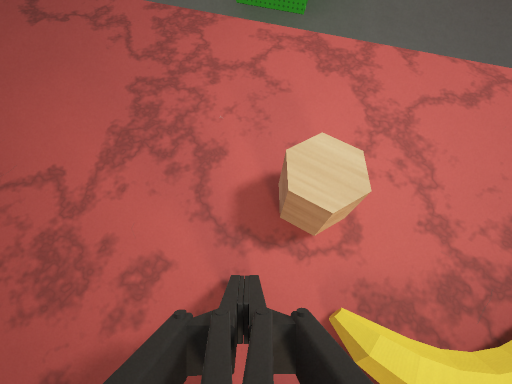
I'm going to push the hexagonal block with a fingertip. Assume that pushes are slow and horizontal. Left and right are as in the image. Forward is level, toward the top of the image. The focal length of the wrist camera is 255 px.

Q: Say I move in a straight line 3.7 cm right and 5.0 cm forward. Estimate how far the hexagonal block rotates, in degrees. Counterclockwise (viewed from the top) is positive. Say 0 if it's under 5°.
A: 0
